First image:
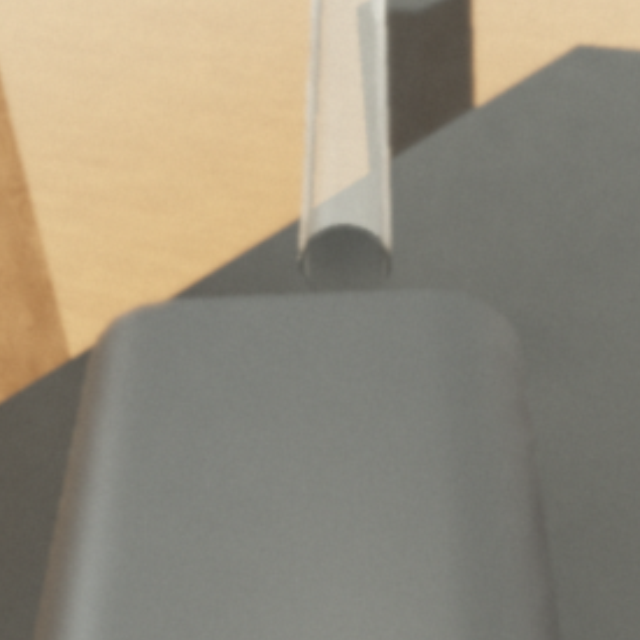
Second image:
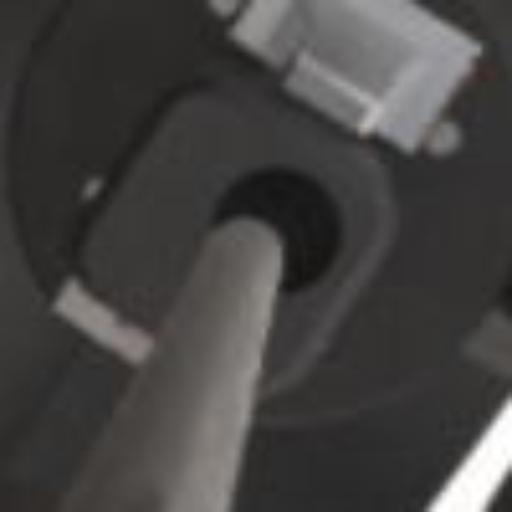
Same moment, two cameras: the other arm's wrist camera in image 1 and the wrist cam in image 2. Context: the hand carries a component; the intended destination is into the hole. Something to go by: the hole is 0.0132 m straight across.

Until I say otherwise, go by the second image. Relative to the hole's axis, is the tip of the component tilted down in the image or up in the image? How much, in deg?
0 degrees
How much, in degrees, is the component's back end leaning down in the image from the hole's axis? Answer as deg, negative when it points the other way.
0
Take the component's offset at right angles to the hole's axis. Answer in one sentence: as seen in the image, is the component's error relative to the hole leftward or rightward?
Its error is leftward.
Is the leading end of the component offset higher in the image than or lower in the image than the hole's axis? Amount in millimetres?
0.1 mm lower
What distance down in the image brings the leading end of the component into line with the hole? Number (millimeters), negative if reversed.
-0.1
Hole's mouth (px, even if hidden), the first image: (364, 410)
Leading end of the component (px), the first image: (345, 264)
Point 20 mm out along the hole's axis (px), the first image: (362, 234)
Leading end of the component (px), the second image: (244, 256)
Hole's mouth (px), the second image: (276, 231)
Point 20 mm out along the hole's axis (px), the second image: (269, 256)
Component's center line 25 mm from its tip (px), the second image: (229, 295)
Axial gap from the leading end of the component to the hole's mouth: 19.1 mm
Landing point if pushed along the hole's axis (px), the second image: (253, 232)
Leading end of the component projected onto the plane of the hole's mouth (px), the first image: (345, 433)
